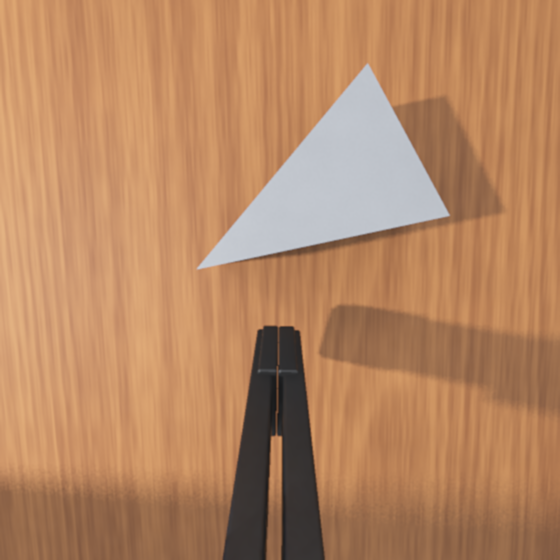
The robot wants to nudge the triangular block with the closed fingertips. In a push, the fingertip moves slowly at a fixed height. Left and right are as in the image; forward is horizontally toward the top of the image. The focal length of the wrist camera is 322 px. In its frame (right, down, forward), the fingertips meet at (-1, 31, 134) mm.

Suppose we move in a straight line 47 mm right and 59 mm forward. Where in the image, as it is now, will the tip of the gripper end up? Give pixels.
(395, 209)

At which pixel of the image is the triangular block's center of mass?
(327, 195)

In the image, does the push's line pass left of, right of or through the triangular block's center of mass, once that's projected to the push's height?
Right of it

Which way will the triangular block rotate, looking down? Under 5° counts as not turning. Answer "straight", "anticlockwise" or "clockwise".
anticlockwise
